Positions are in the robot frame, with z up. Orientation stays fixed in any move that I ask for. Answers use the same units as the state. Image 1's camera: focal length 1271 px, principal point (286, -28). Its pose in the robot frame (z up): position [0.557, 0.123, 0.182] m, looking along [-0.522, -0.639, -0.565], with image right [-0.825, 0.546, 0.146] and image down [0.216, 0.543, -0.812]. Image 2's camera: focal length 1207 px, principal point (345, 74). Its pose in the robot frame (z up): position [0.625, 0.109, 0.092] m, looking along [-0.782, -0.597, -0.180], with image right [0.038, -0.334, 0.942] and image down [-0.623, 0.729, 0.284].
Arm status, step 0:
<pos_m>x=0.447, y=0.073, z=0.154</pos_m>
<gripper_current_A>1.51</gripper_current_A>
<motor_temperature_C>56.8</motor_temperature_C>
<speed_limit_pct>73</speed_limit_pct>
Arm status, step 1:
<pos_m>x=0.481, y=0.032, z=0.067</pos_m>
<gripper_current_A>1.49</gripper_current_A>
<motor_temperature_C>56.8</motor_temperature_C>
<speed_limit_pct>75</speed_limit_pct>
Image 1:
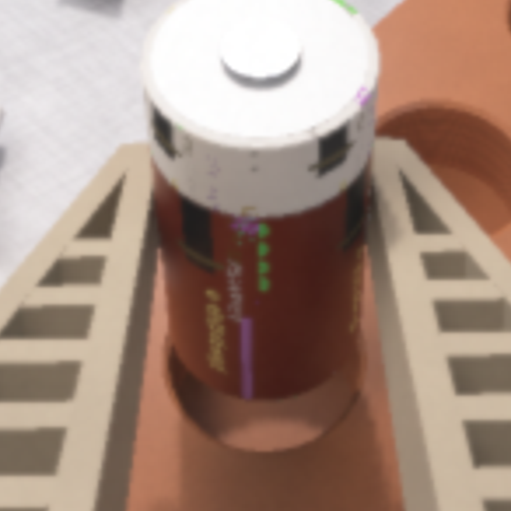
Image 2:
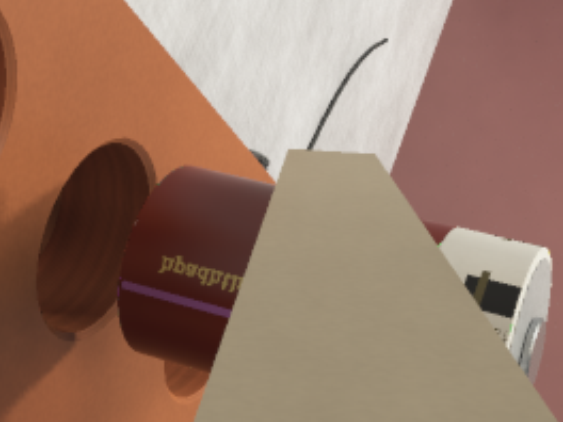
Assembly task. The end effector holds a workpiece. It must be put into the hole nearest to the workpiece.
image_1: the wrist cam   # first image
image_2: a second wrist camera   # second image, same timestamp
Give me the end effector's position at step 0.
x=0.447, y=0.073, z=0.154

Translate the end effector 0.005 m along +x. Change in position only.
x=0.005, y=0.000, z=0.000
